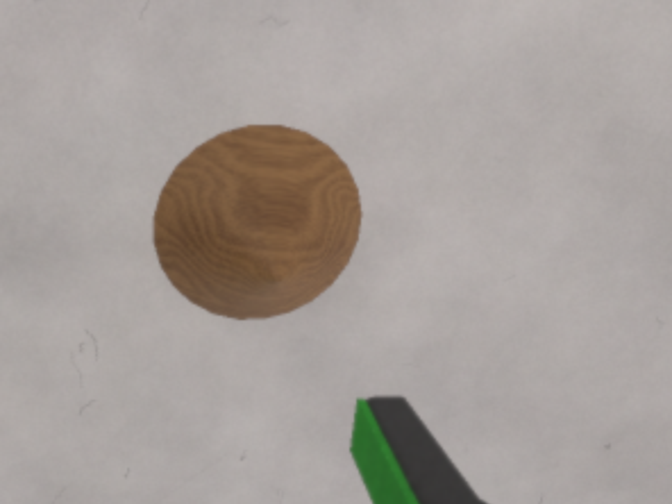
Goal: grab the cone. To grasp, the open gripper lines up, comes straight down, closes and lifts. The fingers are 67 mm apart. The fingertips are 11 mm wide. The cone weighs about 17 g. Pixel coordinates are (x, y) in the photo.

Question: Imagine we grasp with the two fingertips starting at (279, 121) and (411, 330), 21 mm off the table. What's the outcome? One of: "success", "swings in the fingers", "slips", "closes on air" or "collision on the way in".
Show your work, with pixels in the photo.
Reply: Way in: clear.
Between the pads: nothing. They close 4 mm to the side of it.
Answer: closes on air
